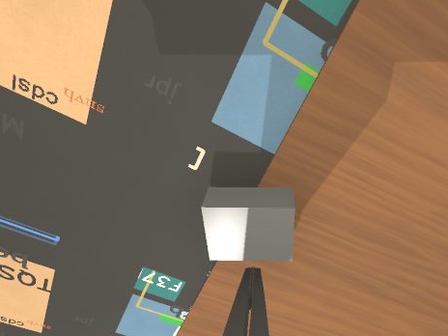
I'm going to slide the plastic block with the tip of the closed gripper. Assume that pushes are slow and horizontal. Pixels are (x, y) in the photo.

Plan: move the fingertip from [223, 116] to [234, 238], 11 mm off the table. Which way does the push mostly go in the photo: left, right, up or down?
down

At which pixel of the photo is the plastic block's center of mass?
[250, 224]

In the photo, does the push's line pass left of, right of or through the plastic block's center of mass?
Left of it

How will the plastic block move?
It slides, and turns counterclockwise by about 30° (seen from above).
